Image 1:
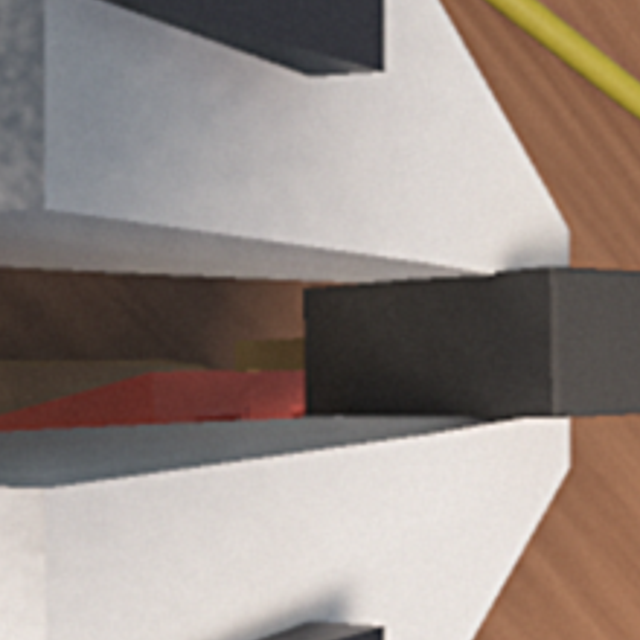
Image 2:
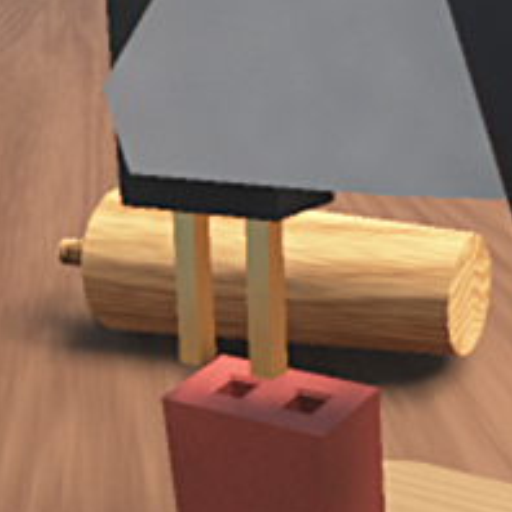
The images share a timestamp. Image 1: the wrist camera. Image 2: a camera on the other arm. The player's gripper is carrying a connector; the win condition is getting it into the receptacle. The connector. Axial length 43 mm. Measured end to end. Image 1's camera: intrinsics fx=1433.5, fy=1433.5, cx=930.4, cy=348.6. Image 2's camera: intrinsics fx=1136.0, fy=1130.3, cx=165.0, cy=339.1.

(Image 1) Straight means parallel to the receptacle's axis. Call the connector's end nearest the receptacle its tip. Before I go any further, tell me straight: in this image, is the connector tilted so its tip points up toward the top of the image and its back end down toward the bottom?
Yes
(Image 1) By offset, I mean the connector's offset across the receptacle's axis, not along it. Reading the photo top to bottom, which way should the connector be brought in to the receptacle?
Toward the bottom
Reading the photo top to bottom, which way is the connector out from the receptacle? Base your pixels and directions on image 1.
Toward the top
